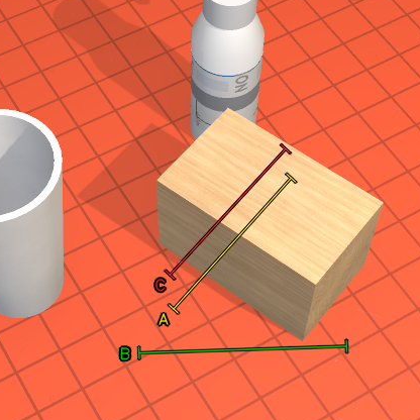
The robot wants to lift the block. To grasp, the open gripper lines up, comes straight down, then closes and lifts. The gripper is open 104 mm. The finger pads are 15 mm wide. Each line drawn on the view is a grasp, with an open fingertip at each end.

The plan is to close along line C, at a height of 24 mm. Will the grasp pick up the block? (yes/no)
yes
